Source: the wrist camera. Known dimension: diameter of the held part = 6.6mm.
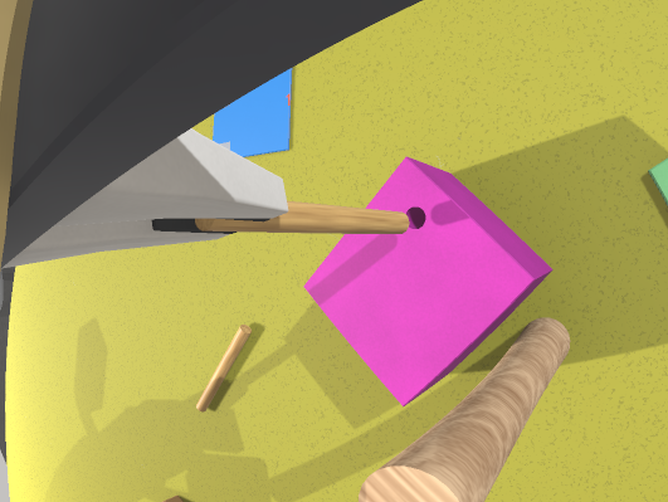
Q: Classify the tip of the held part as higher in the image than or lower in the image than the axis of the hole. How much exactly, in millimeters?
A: 1.9 mm lower
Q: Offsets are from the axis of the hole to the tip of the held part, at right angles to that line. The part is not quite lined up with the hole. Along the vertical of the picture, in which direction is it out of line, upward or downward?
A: Downward
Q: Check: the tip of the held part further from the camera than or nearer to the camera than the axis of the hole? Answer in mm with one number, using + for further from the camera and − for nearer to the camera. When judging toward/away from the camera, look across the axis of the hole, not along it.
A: 2.1
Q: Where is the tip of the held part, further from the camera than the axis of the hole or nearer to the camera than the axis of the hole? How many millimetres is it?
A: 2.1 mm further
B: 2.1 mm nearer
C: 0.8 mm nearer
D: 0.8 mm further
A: A
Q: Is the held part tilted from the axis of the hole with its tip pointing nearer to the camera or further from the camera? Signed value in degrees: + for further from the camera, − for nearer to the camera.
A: -2.3
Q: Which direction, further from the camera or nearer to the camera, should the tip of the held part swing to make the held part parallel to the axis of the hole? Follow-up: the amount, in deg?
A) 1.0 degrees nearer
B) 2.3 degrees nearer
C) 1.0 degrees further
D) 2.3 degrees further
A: D
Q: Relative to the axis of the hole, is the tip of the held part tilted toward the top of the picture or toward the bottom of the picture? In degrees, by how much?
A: 0.7 degrees up
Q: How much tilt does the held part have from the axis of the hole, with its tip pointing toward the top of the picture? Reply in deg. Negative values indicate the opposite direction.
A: 0.7
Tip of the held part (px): [399, 223]
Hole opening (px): [415, 217]
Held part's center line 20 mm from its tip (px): [361, 221]
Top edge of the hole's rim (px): [416, 206]
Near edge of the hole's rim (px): [425, 218]
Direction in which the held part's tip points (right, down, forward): [0.53, 0.06, 0.85]
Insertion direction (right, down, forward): [0.50, 0.07, 0.87]
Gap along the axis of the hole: 6.4 mm
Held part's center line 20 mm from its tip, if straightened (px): [364, 220]
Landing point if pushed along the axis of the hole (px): [408, 223]
